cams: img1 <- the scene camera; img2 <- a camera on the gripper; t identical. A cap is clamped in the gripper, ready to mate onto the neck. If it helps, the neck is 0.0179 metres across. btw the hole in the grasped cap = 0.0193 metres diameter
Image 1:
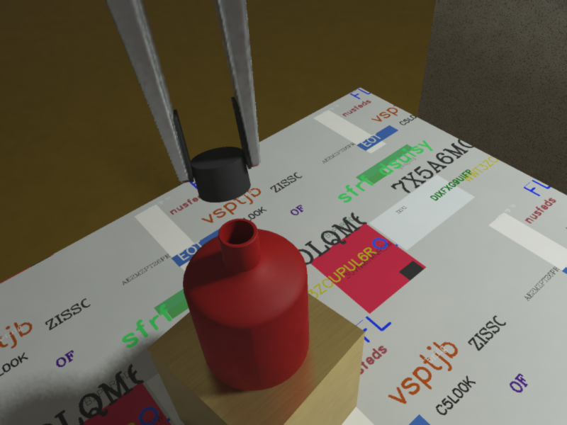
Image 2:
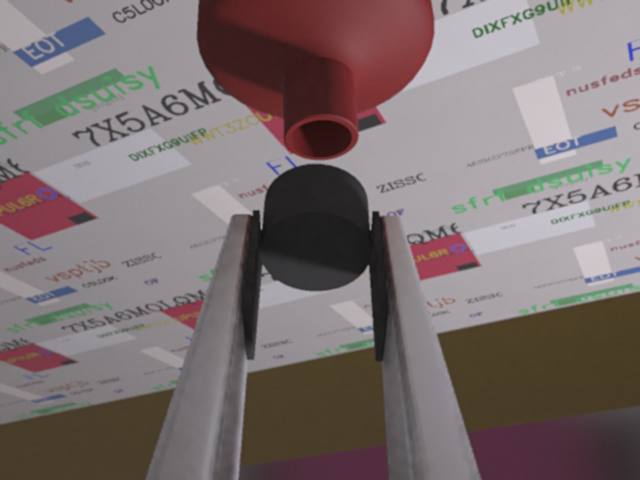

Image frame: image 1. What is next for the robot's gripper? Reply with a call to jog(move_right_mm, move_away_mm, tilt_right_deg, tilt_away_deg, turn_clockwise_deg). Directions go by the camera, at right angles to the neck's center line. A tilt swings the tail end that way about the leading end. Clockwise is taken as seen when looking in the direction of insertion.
jog(2.3, -5.2, 3, -17, 0)
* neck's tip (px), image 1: (237, 232)
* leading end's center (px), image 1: (225, 190)
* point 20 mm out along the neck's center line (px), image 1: (232, 199)
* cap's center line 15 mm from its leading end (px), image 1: (217, 158)
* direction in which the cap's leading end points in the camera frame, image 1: [0.16, 0.87, 0.47]
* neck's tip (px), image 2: (321, 139)
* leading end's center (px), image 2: (316, 204)
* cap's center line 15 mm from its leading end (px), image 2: (315, 252)
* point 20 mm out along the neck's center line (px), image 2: (325, 211)
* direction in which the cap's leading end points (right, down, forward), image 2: [0.00, -0.68, 0.73]
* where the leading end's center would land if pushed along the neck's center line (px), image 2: (312, 125)
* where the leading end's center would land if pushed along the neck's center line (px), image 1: (231, 224)
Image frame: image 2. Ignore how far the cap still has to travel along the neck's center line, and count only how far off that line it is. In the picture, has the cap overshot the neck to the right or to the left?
It has overshot to the left.
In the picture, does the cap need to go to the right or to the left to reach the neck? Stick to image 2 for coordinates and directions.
It needs to go to the right.
